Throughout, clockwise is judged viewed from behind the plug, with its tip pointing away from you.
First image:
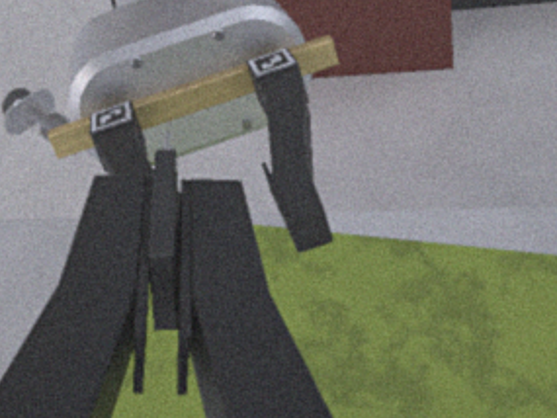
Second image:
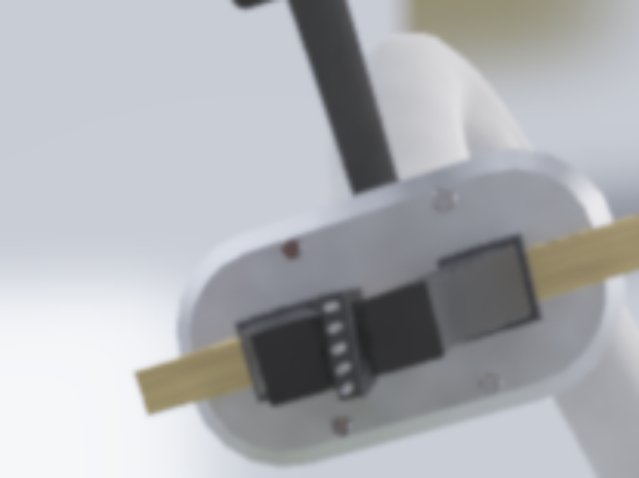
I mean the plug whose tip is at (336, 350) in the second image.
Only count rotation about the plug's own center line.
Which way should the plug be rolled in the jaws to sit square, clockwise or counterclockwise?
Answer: Clockwise
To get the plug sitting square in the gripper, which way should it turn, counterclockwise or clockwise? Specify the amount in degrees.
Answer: 5° clockwise
